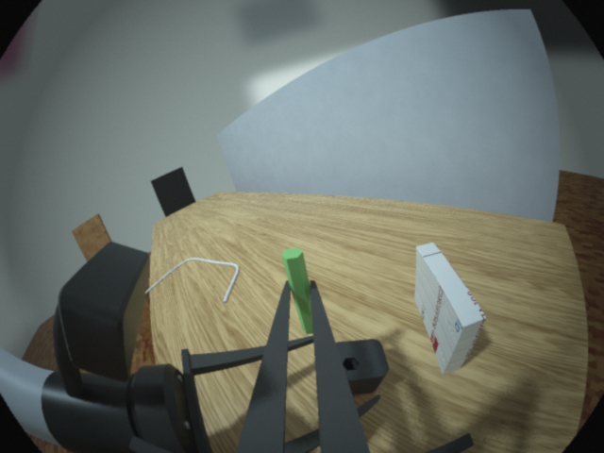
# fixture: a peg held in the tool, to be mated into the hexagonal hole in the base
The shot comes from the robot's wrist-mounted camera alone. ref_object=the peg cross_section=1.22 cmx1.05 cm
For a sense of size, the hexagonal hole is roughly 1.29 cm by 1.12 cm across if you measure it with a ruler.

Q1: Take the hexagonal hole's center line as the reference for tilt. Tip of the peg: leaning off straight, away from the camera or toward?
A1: Away
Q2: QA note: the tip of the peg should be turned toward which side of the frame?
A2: Left
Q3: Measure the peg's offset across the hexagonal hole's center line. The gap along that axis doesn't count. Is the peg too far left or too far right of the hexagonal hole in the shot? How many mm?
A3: Left, 33.0 mm
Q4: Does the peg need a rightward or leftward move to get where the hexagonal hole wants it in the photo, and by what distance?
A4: Rightward, 33.0 mm
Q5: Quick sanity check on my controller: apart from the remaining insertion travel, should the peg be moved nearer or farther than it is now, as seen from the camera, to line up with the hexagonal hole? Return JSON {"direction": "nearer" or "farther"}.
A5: {"direction": "nearer"}
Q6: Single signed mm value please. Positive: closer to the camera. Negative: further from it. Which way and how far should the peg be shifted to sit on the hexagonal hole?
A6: 16.8
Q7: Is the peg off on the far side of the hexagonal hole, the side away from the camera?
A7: Yes
